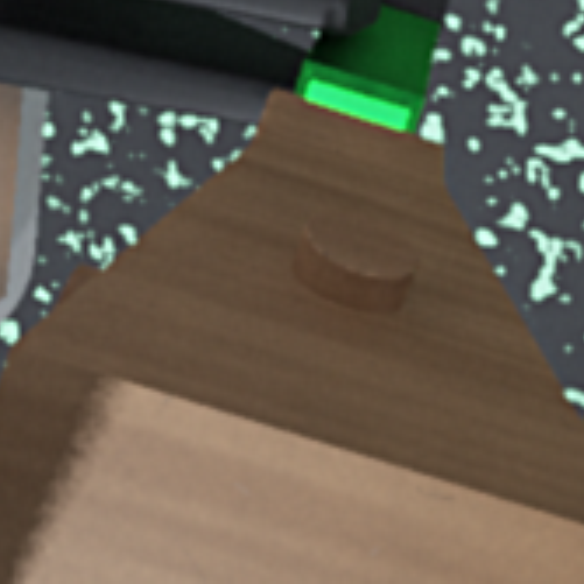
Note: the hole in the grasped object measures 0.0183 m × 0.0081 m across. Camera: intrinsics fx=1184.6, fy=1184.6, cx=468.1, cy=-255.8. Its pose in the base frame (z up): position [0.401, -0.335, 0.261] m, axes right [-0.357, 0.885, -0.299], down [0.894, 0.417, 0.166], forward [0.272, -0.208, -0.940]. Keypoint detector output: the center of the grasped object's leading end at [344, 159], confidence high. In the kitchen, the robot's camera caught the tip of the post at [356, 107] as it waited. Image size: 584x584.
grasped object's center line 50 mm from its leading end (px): [296, 424]
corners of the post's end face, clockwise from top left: [305, 71], [418, 106], [407, 142], [295, 107]
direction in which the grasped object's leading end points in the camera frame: [-0.03, -0.06, 1.00]
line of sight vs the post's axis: 28°
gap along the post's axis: 16.4 mm
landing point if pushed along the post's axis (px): [364, 96]
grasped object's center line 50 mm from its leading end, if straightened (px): [239, 492]

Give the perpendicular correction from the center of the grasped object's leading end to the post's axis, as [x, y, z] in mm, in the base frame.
[1.9, -0.3, 0.3]

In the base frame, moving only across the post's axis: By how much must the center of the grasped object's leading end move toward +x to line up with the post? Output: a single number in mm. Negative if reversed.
1.9

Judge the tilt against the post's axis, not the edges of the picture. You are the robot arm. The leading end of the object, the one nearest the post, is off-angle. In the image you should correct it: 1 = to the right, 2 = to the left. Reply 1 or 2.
1

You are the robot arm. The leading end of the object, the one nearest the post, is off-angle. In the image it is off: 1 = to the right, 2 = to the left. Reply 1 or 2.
2

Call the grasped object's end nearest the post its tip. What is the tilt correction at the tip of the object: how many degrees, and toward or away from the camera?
8° toward the camera

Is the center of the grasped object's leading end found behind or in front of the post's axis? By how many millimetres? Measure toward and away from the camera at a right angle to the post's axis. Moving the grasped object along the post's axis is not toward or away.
in front, 1.8 mm

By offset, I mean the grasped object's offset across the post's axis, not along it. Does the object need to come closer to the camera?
No.

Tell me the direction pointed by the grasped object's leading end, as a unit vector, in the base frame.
[0.23, -0.26, -0.94]
